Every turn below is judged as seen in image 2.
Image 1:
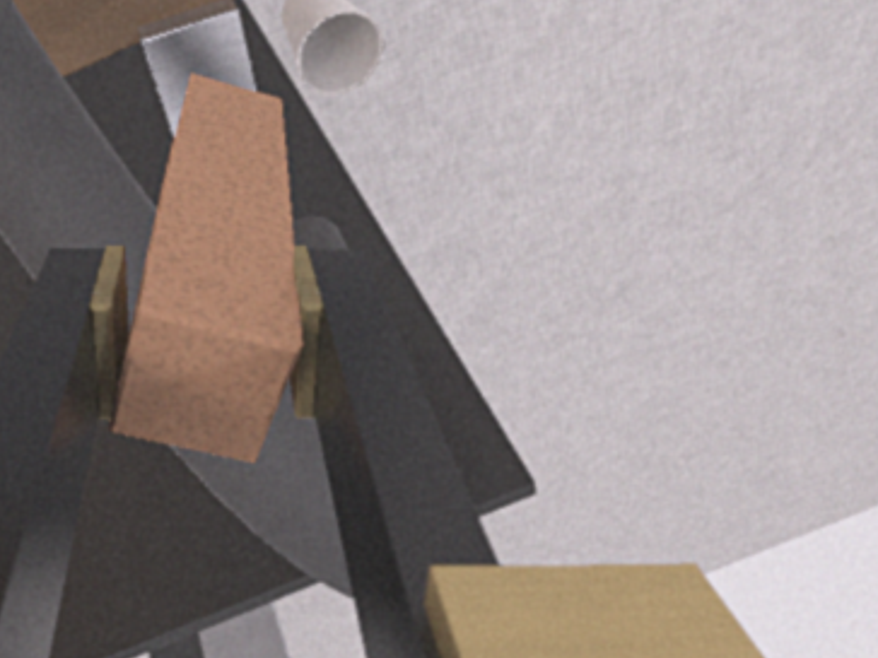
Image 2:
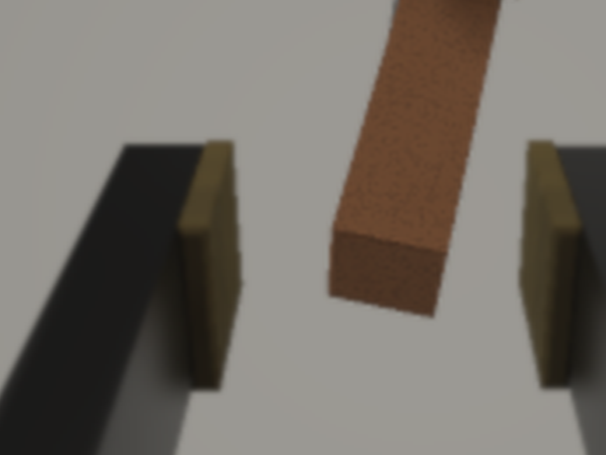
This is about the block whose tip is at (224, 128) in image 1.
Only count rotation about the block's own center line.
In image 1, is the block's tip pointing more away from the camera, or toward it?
Away
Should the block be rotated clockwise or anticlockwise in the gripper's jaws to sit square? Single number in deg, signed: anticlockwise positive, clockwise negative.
-15
